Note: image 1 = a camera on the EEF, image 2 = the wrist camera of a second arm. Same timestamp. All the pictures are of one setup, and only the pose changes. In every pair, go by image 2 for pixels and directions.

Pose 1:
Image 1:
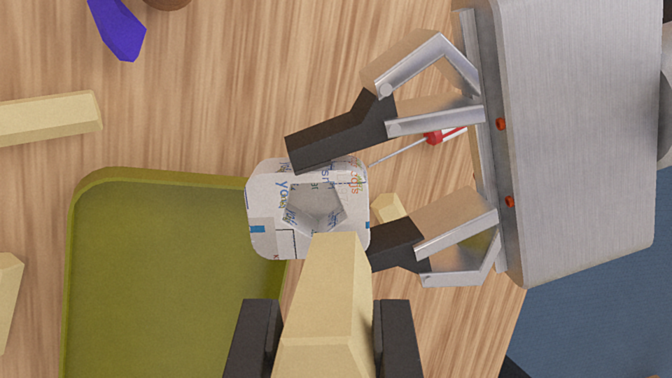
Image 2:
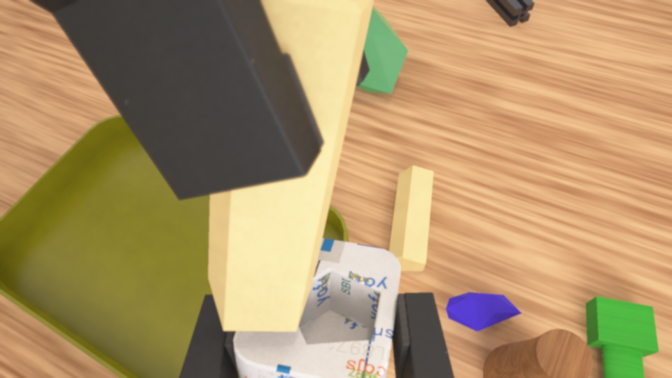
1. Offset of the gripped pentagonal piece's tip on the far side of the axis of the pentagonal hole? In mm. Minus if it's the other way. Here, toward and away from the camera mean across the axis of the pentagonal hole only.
-3.0
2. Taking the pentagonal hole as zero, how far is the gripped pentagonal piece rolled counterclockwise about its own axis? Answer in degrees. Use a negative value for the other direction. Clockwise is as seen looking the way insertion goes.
1
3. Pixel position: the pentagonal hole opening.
(335, 305)
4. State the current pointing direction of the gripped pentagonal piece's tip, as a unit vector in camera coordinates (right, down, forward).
[-0.18, 0.80, 0.57]

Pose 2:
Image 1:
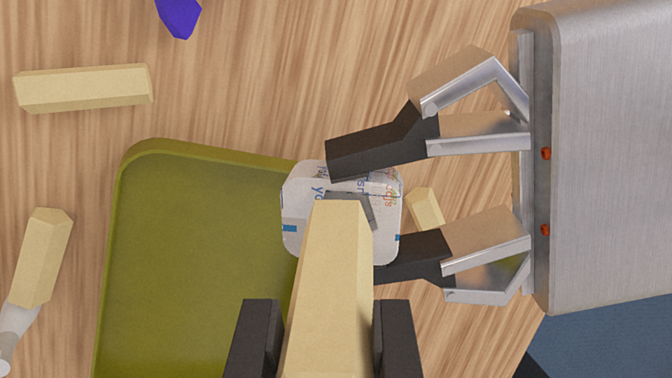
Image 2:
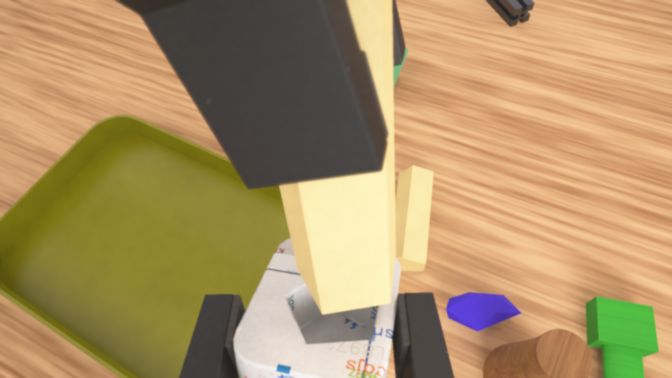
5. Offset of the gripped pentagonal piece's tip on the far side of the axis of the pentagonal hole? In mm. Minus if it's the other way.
1.1
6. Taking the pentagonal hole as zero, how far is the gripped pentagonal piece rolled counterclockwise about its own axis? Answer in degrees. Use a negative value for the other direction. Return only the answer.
1
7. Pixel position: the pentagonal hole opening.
(335, 305)
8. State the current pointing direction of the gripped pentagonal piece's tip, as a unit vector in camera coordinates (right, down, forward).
[0.09, 0.78, 0.62]

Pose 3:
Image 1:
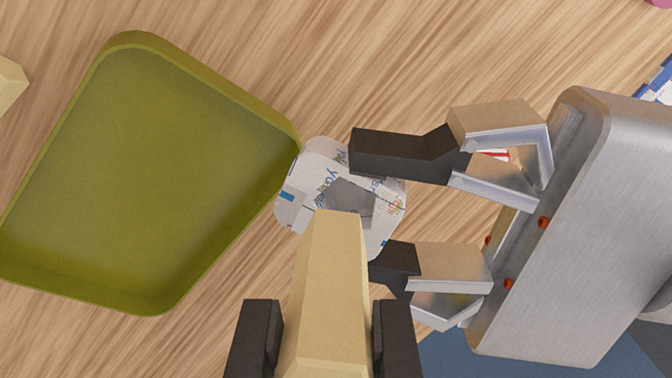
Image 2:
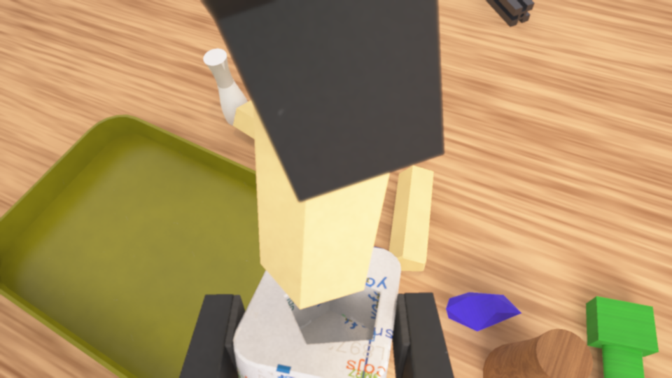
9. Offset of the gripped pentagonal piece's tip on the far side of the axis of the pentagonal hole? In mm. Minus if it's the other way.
1.1
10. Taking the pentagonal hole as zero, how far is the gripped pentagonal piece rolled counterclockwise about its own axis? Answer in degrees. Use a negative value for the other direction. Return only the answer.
17
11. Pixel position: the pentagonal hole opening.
(335, 305)
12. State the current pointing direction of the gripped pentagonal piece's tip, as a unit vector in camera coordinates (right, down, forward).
[-0.09, 0.73, 0.67]

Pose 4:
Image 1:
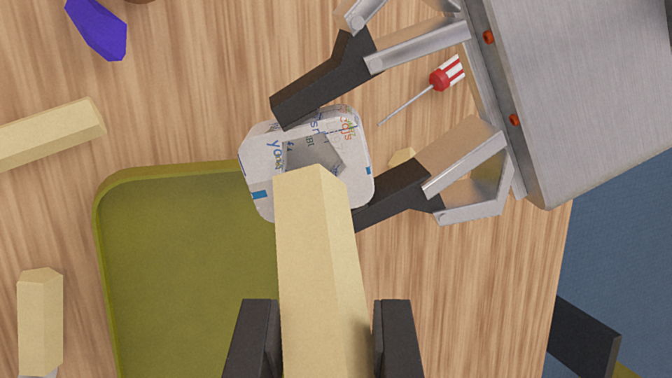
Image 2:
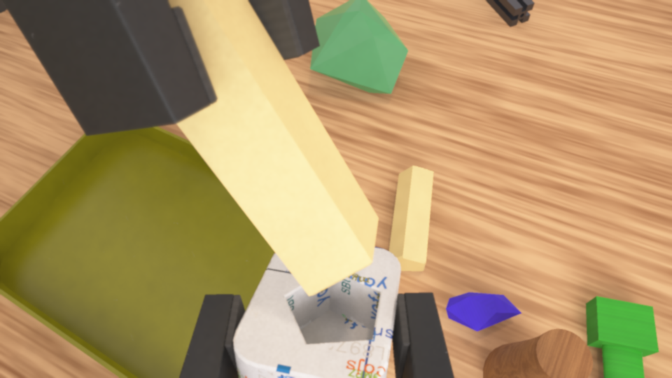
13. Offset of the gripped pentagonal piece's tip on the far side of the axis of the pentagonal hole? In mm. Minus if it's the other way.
0.1
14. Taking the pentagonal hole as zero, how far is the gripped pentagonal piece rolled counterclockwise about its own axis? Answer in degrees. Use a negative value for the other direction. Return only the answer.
3
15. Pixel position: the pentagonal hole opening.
(335, 305)
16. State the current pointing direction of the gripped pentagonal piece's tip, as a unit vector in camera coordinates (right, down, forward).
[0.48, 0.77, 0.42]
